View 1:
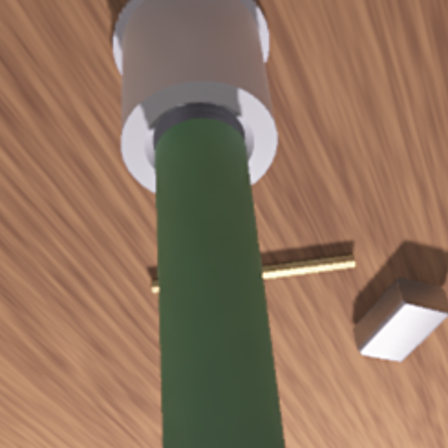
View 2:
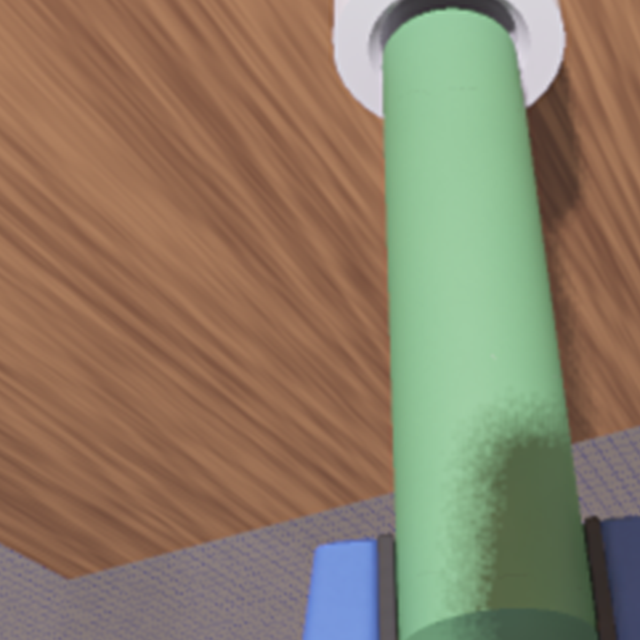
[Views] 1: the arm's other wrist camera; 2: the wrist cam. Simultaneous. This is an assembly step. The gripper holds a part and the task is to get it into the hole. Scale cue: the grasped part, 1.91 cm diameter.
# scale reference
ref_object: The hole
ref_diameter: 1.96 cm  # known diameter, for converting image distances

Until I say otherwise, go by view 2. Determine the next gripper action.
It's lined up and straight, so slide it straight in.
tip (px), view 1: [200, 155]
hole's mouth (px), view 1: [199, 146]
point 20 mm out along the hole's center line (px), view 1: [205, 215]
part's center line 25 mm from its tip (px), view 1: [208, 245]
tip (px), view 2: [450, 64]
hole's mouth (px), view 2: [449, 49]
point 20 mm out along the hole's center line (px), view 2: [457, 150]
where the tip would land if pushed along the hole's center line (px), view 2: [449, 50]
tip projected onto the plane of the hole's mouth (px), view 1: [200, 145]
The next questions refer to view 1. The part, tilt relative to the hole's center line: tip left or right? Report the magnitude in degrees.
0.1 degrees right
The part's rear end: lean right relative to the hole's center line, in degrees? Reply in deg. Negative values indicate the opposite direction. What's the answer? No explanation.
-0.1
